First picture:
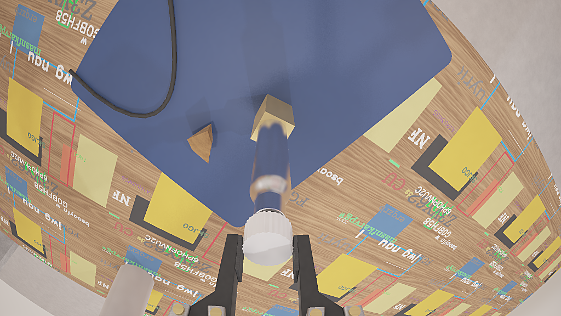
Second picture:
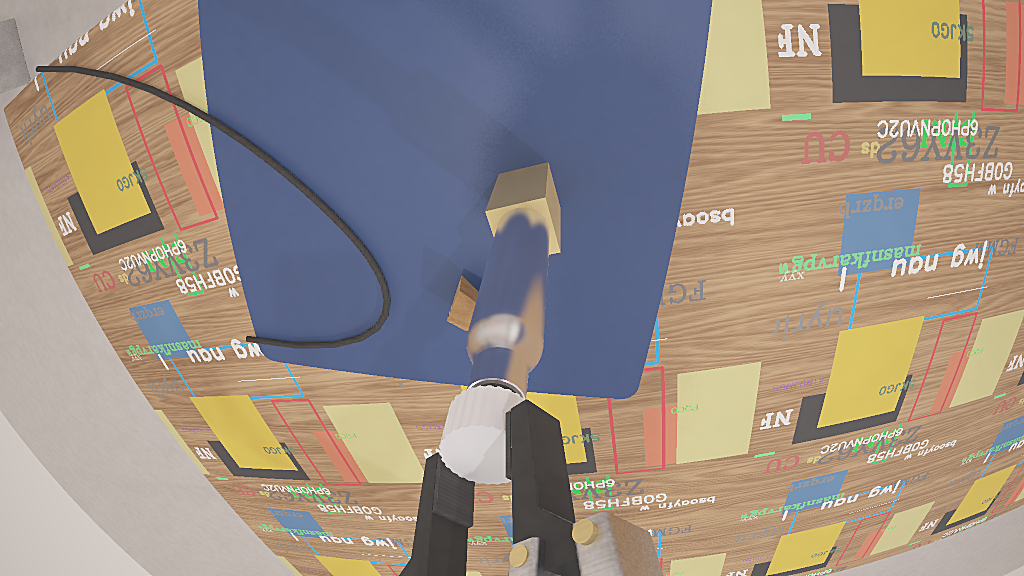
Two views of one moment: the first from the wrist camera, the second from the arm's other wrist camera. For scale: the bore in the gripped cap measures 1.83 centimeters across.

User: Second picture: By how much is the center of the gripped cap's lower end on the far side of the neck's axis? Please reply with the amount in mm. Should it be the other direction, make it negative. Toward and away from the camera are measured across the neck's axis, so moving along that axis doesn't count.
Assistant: +0.4
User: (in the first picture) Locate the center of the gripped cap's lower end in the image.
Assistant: (268, 229)
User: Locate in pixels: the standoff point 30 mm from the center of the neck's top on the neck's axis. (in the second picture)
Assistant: (481, 485)
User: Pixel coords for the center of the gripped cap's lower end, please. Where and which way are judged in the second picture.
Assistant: (491, 417)
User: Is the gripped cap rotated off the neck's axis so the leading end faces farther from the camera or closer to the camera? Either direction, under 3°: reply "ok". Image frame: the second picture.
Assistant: ok
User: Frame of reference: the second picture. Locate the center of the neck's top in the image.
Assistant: (495, 401)
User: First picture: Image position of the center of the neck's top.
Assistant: (269, 221)
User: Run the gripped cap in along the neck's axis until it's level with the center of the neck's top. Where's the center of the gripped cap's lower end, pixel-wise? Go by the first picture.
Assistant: (268, 221)
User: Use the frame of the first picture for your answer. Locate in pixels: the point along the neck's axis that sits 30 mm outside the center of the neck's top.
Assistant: (268, 266)
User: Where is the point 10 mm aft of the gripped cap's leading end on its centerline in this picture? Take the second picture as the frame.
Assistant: (487, 444)
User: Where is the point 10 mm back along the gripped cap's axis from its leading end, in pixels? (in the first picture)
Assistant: (267, 243)
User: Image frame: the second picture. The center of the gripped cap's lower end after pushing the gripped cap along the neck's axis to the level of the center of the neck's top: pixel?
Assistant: (494, 402)
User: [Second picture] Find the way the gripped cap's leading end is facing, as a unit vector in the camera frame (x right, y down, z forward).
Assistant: [0.09, -0.53, 0.84]
